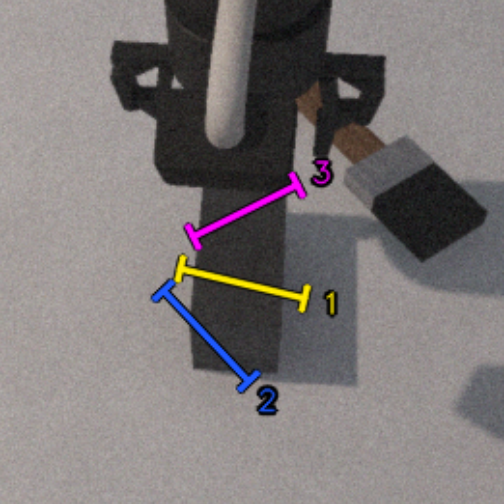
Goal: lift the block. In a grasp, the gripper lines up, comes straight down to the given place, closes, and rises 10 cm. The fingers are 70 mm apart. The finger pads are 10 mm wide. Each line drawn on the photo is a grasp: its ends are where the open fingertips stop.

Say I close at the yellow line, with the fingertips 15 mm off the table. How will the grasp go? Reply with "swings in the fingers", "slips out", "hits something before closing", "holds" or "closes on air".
holds
